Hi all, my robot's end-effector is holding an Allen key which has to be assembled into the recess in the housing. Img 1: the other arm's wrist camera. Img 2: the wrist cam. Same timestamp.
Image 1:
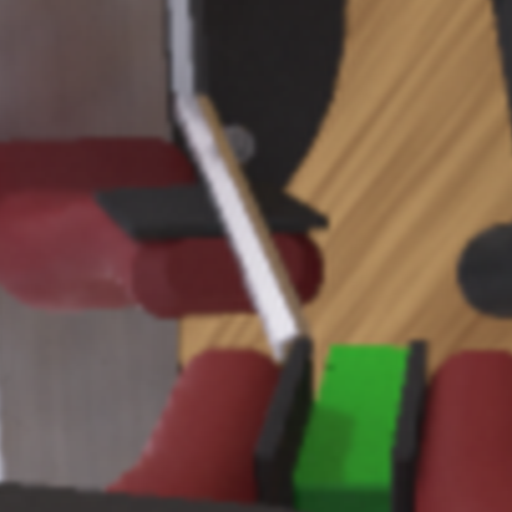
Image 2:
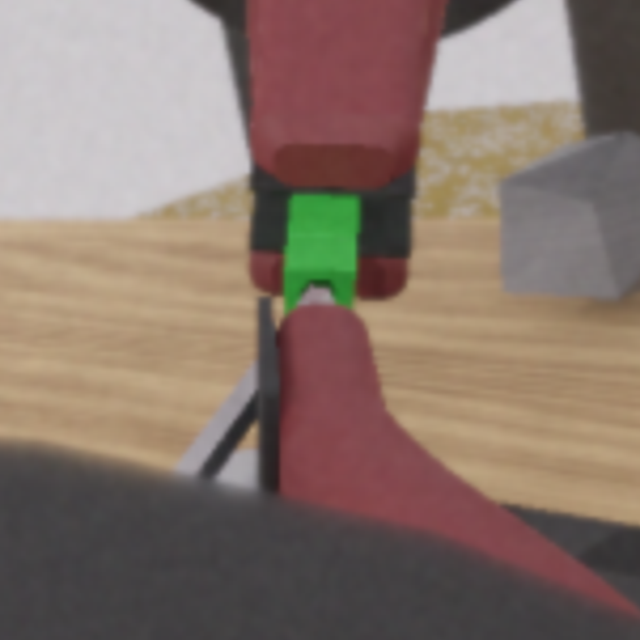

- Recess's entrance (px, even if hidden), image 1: (375, 391)
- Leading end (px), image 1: (296, 350)
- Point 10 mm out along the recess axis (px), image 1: (384, 343)
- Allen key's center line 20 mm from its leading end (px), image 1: (242, 223)
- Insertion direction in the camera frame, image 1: [-0.04, 0.41, -0.91]
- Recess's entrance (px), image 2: (319, 294)
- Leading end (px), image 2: (318, 302)
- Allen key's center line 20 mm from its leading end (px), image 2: (253, 392)
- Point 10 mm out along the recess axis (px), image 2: (314, 367)
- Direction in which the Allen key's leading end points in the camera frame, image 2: [0.33, -0.43, 0.84]
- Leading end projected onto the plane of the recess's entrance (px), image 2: (322, 240)
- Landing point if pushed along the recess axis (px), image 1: (283, 391)
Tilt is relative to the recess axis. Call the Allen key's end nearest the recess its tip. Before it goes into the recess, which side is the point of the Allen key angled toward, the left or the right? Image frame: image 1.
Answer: It's angled toward the right.
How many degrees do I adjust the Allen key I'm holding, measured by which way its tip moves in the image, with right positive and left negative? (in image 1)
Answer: -21°
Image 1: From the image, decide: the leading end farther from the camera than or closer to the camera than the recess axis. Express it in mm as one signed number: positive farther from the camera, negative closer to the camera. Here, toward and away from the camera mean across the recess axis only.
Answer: 1.7
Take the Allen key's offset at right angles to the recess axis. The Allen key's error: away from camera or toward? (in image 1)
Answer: Away from the camera.
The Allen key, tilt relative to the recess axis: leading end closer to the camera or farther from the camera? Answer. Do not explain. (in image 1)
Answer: Farther
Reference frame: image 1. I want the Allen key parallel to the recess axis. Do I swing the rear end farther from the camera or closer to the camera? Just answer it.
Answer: Farther
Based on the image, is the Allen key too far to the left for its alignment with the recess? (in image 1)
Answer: Yes
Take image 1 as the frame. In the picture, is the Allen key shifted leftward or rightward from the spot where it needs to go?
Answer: It's shifted leftward.
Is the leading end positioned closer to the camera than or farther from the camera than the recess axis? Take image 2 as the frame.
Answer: Closer
